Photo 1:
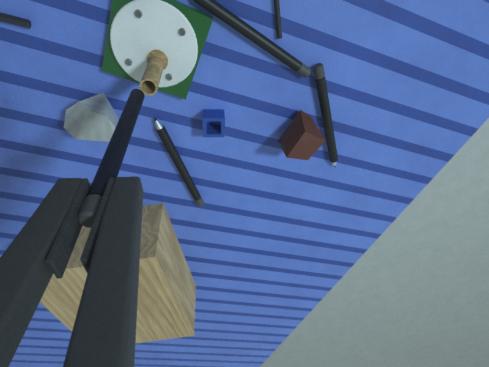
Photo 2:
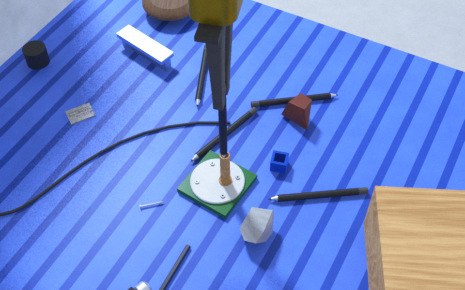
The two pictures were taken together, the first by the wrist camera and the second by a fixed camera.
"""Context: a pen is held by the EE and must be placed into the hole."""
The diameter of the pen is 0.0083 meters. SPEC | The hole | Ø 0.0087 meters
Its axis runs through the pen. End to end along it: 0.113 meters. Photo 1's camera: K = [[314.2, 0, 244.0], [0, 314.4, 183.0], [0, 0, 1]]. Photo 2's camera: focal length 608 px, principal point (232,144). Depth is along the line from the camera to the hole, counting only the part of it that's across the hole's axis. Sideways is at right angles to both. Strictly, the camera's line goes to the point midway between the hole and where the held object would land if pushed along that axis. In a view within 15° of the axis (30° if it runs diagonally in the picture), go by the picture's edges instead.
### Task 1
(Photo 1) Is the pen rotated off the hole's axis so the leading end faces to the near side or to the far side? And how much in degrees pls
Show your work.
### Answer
Leading end at (140,88)
50 mm back along its center line: (124,129)
If it were straight, that would be at (124,129)
The difference has a component of 0.0 px to the near side
At about 1.61 px/mm, that's 0.0 / 1.61 = 0.0 mm
Its back end leans asin(0.0 / 50) = 0° that way
Answer: 0°
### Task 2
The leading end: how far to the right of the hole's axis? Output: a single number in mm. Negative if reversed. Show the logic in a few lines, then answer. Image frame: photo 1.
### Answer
Leading end at (140,88), hole at (148,87)
Gap along the axis ≈ 1.0 mm
Pushed straight in, it lands at (140,87)
Its miss has a component of 7.5 px left
Scale that way ≈ 1.7 px/mm
Offset = 7.5 / 1.7 = 4.4 mm
Answer: -4.4
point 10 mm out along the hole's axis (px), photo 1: (146,94)
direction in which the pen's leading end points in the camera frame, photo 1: [-0.09, -0.65, 0.75]
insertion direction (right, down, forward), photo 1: [-0.09, -0.65, 0.75]
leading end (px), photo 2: (223,158)
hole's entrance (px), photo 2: (224,154)
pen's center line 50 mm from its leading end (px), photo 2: (222,127)
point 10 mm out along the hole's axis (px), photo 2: (224,149)
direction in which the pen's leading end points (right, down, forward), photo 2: [0.01, 0.62, 0.78]
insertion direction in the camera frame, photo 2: [0.01, 0.62, 0.78]
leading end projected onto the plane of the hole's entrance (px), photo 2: (223,158)
